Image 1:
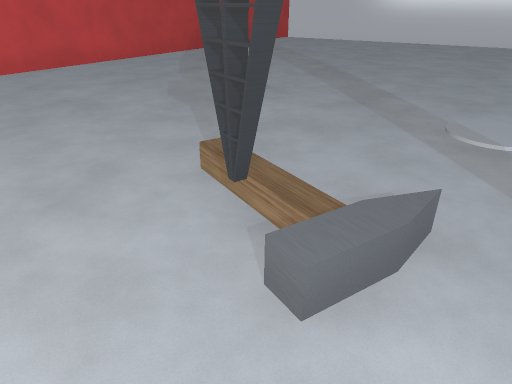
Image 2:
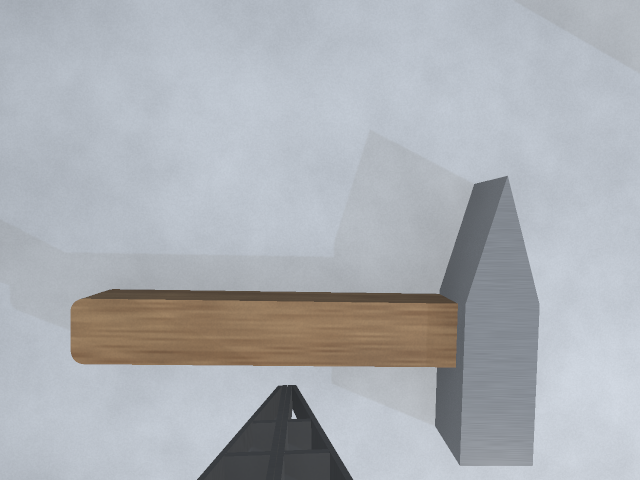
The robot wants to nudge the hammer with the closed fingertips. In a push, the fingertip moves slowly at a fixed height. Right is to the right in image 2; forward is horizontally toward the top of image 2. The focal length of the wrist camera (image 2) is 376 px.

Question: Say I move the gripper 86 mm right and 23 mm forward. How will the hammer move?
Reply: It slides along with almost no turn.
